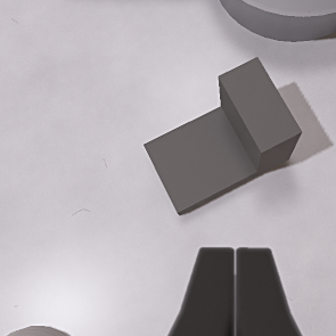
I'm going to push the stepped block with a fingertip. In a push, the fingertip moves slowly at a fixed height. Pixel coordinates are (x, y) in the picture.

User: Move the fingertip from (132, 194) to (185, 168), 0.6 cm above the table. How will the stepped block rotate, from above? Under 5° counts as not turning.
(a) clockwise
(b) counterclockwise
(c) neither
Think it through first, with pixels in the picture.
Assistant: In the picture, it goes mostly right.
The center of mass is at (236, 135). Projected to the push's height, it's at (236, 143).
The push's line passes through the center of mass.
Pushing right, through the center of mass, slides it with almost no turn.
Answer: c
